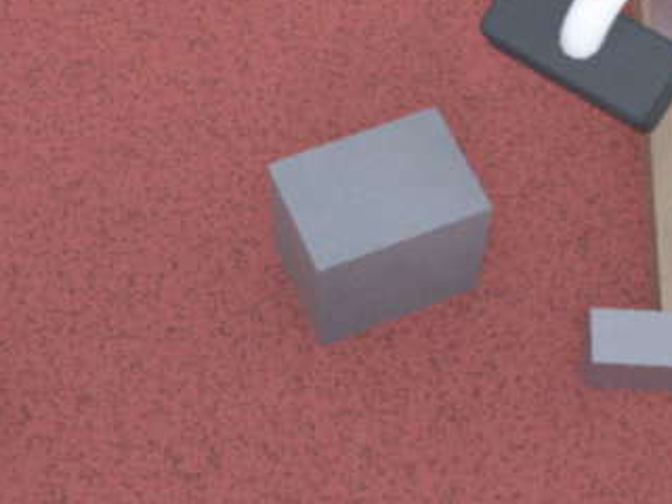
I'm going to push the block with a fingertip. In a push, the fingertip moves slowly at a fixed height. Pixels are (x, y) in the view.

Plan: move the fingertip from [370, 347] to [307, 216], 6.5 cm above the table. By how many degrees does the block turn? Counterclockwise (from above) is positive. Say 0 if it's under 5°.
-37
